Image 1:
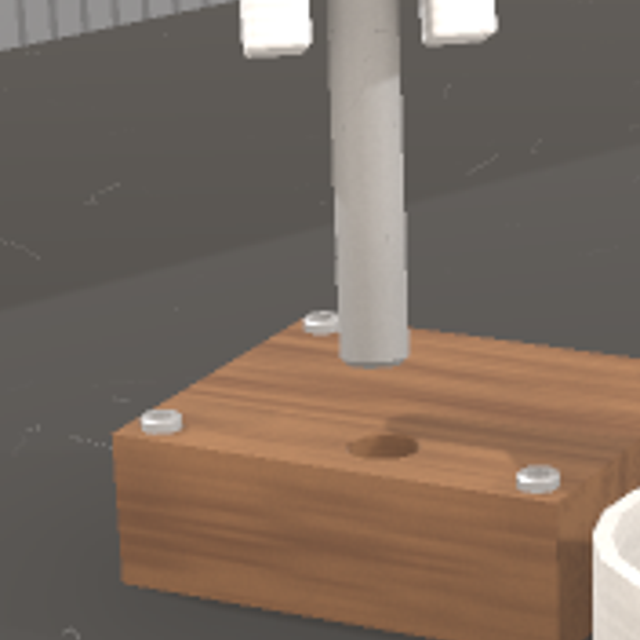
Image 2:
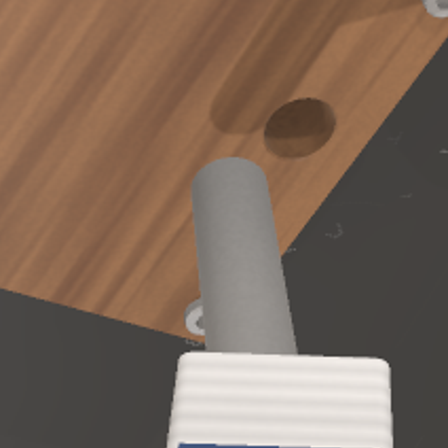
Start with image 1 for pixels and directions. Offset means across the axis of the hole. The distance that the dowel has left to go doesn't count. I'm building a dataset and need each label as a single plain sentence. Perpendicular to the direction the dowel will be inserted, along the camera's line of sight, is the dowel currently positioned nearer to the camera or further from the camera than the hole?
It is positioned further from the camera.

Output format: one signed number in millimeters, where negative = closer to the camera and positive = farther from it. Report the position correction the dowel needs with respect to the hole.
-13

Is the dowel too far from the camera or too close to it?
Too far from the camera, by 13 mm.

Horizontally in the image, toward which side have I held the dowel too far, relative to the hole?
The left.

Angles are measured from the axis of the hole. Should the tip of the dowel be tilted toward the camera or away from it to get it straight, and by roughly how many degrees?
Away from the camera, 8°

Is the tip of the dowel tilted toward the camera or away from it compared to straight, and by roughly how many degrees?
Toward the camera, 8°

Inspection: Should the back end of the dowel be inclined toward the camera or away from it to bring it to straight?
The back end should be inclined 8° toward the camera.
